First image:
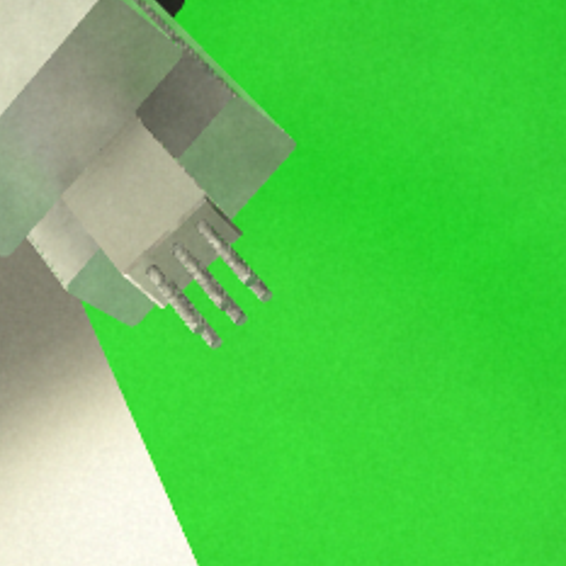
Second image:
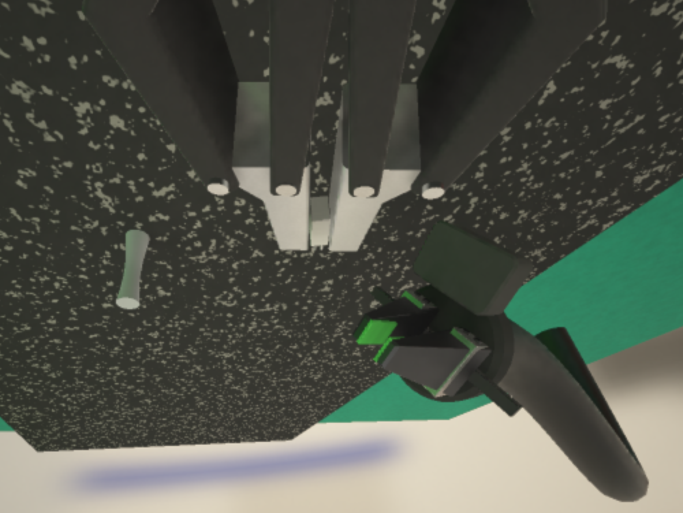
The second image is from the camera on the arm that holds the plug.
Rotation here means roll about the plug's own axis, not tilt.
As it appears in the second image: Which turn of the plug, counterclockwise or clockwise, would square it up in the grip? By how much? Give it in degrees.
7 deg clockwise
